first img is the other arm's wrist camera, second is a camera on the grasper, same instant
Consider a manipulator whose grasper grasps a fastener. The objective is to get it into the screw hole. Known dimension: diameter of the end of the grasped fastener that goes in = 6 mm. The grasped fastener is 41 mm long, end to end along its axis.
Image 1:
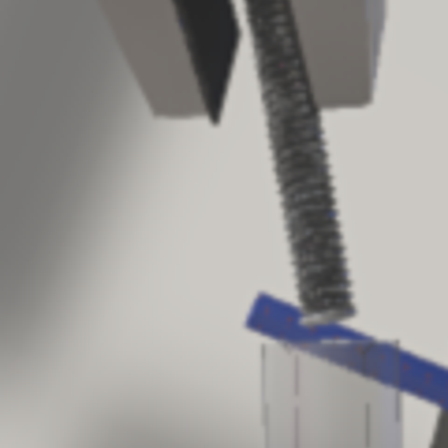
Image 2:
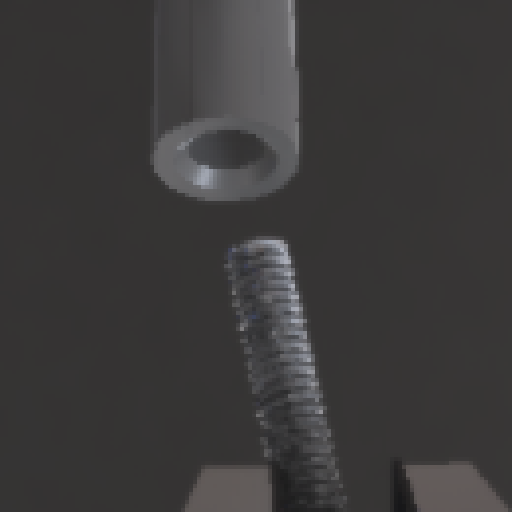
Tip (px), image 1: (329, 320)
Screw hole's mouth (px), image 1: (329, 341)
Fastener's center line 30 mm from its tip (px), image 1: (277, 31)
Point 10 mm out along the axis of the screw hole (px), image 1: (326, 232)
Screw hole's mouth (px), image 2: (225, 160)
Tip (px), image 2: (256, 252)
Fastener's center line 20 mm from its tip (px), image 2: (300, 457)
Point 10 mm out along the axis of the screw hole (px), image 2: (226, 261)
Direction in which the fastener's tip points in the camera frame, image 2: [-0.18, -0.88, 0.44]
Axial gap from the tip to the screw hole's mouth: 0.0019 m
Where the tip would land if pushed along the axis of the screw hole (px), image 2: (255, 234)
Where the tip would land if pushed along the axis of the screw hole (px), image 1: (330, 339)
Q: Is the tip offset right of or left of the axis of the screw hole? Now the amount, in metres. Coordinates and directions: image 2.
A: Right, 0.0026 m
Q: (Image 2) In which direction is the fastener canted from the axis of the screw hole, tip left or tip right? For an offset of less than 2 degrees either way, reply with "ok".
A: Left
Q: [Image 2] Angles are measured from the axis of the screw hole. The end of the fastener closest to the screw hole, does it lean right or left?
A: It leans left.
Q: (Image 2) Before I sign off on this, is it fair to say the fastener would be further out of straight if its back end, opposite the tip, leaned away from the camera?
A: Yes
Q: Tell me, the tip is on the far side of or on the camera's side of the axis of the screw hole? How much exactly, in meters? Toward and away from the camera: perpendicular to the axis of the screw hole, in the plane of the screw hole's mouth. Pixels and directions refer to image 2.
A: Far side, 0.0121 m
